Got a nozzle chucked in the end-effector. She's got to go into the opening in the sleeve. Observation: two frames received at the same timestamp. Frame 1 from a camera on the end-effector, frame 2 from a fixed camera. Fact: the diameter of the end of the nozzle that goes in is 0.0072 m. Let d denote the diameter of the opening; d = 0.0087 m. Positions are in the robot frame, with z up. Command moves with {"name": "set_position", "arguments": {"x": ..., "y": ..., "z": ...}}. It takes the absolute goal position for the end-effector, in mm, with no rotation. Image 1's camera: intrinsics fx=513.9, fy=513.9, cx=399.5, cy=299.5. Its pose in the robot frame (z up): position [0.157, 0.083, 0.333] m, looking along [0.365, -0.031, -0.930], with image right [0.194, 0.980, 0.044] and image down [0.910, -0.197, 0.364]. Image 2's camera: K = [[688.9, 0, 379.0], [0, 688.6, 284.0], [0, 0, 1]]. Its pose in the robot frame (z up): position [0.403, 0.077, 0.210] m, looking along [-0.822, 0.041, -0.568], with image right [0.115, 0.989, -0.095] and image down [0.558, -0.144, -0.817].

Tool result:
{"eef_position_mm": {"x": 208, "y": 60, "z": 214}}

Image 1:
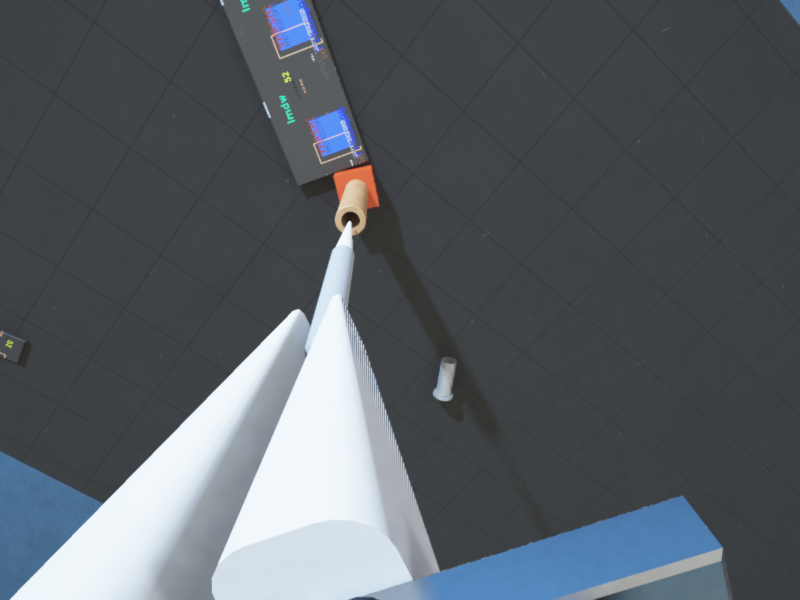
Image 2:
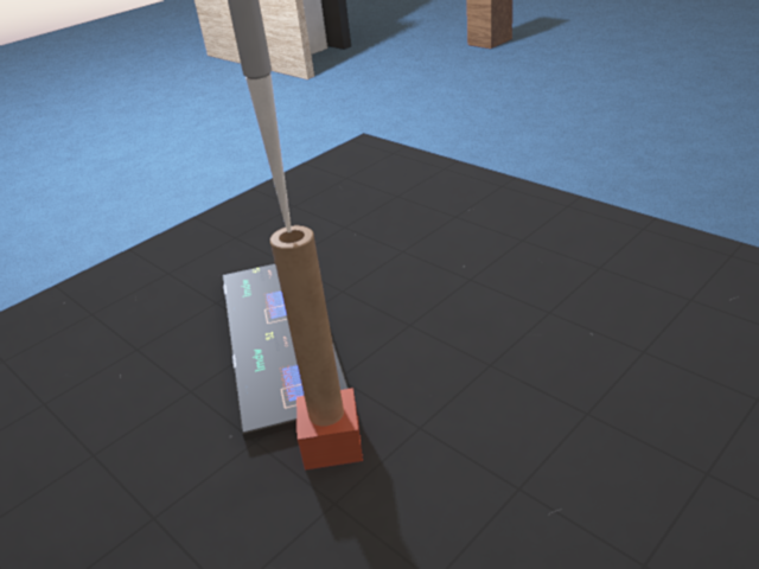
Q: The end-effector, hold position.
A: {"name": "set_position", "arguments": {"x": 208, "y": 60, "z": 214}}
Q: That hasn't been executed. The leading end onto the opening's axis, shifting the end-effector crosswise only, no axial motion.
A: {"name": "set_position", "arguments": {"x": 208, "y": 60, "z": 214}}
